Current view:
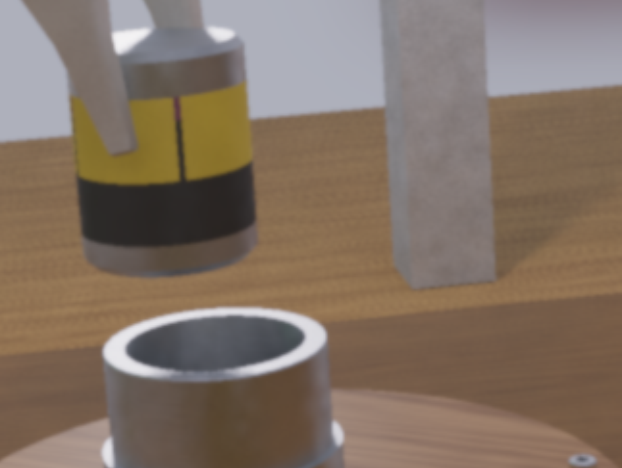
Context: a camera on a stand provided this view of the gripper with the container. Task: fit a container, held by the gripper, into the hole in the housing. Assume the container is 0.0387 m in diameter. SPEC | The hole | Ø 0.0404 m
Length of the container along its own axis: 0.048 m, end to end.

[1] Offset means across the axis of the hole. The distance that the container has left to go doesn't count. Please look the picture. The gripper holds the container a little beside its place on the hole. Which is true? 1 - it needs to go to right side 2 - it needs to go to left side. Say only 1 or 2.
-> 1
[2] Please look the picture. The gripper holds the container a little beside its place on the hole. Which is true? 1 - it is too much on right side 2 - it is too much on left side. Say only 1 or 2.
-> 2
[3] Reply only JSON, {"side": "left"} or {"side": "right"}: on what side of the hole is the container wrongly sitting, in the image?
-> {"side": "left"}
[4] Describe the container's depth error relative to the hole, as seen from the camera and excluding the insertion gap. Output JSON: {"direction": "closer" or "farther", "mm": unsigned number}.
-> {"direction": "farther", "mm": 3.9}
